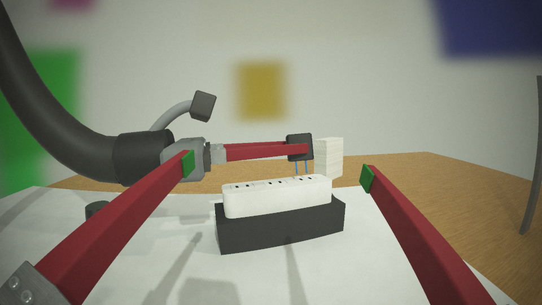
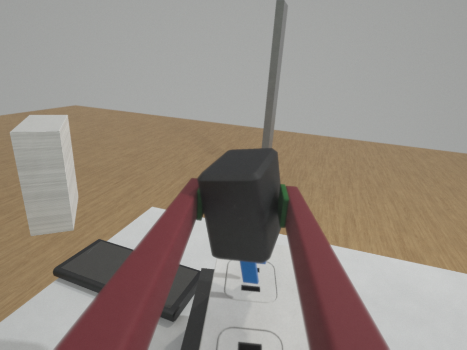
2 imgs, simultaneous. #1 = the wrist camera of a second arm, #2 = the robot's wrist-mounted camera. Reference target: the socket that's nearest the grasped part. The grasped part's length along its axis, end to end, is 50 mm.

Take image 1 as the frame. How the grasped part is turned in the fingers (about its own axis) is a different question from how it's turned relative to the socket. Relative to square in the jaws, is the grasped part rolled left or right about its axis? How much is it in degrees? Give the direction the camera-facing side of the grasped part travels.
16° left
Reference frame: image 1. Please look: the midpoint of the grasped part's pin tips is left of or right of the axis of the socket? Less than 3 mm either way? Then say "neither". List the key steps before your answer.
Tip at (301, 173), socket at (305, 178)
Gap along the axis ≈ 7.8 mm
Pushed straight in, it lands at (301, 179)
Its miss has a component of 3.5 px left
Scale that way ≈ 0.77 px/mm
Offset = 3.5 / 0.77 = 4.5 mm
So: left
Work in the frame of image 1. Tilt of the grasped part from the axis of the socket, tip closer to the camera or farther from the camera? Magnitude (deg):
11° closer
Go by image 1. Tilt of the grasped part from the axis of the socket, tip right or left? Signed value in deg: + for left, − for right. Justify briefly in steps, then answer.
Tip at (301, 173)
50 mm back along its center line: (298, 134)
If it were straight, that would be at (301, 134)
The difference has a component of 3.3 px left
At about 0.79 px/mm, that's 3.3 / 0.79 = 4.2 mm
Its rear end leans asin(4.2 / 50) = 5° that way, so its tip points right
So: -5
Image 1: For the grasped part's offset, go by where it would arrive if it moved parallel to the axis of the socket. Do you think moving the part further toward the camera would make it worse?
Yes
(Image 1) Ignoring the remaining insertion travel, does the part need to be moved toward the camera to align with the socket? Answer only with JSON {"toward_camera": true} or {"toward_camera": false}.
{"toward_camera": false}
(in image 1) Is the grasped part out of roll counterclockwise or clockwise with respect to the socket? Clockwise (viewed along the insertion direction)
clockwise
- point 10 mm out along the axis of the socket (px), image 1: (305, 171)
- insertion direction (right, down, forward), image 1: [0.04, 0.99, 0.16]
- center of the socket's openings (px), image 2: (250, 278)
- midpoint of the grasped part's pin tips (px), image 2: (255, 272)
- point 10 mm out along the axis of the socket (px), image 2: (252, 259)
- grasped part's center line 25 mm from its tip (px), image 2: (248, 220)
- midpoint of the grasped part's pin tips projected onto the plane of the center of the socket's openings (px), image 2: (253, 287)
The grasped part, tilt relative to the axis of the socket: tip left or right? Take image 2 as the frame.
right
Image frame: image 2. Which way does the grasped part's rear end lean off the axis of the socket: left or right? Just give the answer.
left
